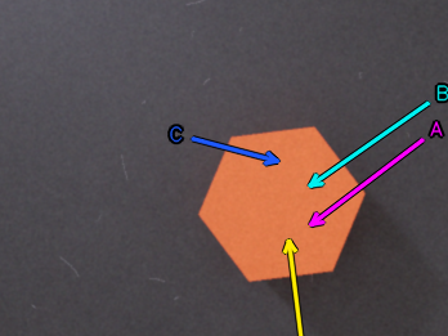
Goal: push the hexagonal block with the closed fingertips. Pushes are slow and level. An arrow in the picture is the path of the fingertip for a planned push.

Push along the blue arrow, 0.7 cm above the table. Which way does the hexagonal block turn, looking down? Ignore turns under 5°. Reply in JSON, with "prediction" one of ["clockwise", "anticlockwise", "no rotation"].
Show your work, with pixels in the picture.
The push goes from [193, 138] to [276, 161].
In the picture, it goes mostly right.
The center of mass is at [284, 204].
The push's line passes above the center of mass.
Pushing right, above the center of mass, turns it clockwise.
Answer: {"prediction": "clockwise"}
